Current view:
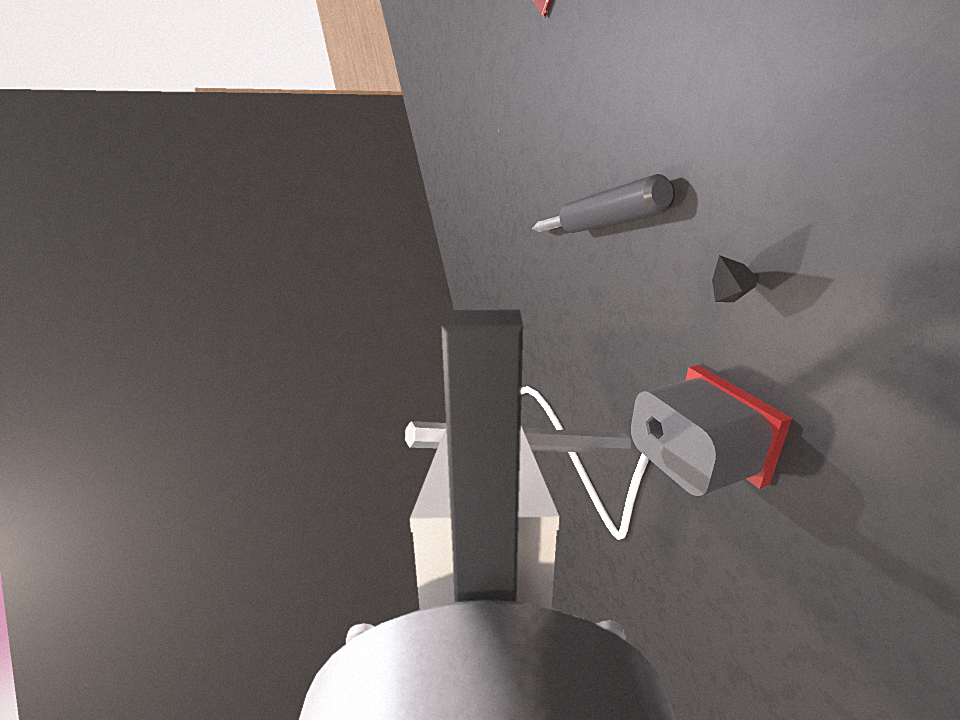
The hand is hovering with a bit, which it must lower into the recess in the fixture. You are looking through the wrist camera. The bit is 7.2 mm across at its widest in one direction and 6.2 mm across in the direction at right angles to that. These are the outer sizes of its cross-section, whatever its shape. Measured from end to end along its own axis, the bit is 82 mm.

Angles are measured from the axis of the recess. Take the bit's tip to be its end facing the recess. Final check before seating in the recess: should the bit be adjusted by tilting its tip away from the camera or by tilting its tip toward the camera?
It should be adjusted by tilting its tip 13° toward the camera.
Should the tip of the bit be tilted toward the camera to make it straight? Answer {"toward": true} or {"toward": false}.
{"toward": true}
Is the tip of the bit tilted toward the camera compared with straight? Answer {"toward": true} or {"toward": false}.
{"toward": false}
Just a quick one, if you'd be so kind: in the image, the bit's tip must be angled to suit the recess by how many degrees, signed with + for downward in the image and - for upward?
-13°
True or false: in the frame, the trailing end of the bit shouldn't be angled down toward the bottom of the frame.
False
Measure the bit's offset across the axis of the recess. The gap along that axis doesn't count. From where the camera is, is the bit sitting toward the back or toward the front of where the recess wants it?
back
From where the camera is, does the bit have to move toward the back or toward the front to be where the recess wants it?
front
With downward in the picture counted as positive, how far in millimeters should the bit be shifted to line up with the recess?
-1.8 mm
